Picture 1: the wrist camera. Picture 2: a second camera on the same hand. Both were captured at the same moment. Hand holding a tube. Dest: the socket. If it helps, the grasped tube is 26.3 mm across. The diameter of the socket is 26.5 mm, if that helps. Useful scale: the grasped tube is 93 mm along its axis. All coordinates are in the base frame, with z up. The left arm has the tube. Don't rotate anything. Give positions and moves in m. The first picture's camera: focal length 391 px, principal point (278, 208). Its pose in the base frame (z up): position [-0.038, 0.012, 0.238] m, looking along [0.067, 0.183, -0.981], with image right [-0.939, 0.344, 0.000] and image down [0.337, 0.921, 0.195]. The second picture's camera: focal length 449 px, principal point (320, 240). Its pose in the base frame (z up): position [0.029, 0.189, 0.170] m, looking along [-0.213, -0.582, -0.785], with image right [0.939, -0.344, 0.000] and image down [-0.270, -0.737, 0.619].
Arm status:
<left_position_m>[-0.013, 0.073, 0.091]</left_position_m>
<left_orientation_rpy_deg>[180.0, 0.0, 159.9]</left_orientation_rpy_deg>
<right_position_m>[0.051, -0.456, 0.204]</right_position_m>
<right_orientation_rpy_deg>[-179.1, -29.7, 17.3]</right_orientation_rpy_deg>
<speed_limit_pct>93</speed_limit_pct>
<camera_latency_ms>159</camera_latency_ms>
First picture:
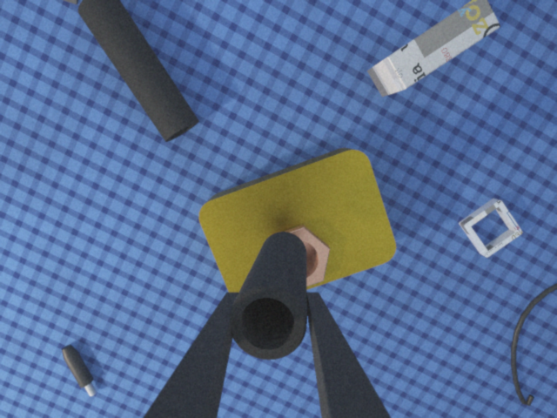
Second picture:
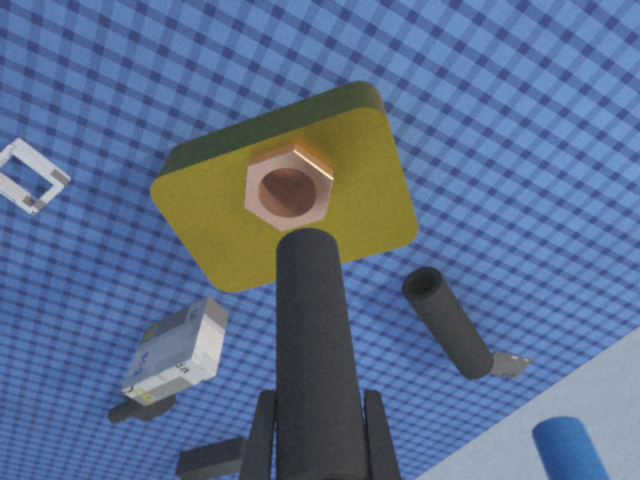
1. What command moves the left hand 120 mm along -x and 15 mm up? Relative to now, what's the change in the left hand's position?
[-0.120, 0.000, 0.015]
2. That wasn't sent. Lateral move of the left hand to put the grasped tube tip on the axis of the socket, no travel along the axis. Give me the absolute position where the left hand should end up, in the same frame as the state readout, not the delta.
[-0.018, 0.088, 0.091]
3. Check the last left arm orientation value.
[180.0, 0.0, 159.9]
